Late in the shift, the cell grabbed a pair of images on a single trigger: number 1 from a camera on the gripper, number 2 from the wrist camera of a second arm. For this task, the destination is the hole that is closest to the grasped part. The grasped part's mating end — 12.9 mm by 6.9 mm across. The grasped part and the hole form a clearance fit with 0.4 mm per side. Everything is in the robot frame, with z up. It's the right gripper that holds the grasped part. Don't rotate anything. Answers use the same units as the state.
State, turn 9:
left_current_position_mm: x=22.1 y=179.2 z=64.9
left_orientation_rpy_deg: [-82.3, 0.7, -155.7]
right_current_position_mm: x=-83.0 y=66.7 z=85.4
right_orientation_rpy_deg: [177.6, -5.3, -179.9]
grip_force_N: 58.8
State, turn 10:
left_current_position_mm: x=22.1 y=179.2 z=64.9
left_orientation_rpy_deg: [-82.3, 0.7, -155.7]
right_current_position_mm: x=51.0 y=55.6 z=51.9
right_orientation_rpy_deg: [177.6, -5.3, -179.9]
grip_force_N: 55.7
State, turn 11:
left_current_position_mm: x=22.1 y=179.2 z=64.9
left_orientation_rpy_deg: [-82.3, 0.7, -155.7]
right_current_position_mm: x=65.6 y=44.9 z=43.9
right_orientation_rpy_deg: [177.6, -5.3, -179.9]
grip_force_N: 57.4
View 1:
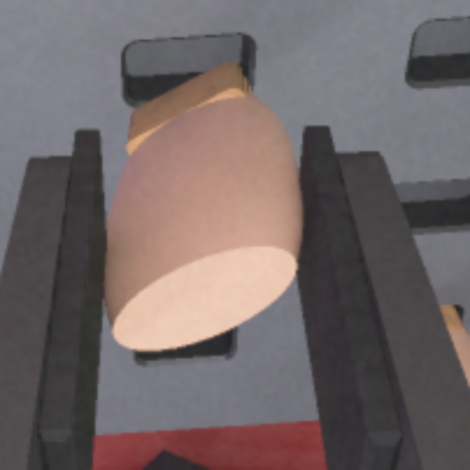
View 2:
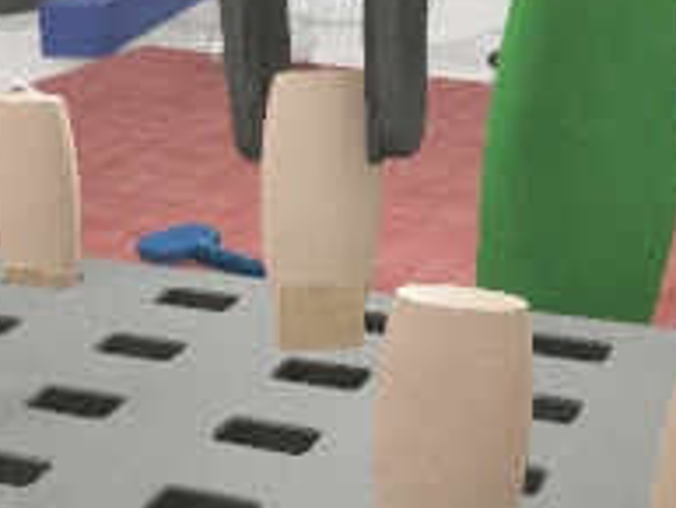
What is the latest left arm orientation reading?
[-82.3, 0.7, -155.7]
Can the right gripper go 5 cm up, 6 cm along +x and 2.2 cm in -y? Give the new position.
x=125.6 y=22.9 z=93.9
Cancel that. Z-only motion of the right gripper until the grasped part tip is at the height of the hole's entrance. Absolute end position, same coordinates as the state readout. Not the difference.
x=65.6 y=44.9 z=38.7
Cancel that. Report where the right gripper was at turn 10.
x=51.0 y=55.6 z=51.9
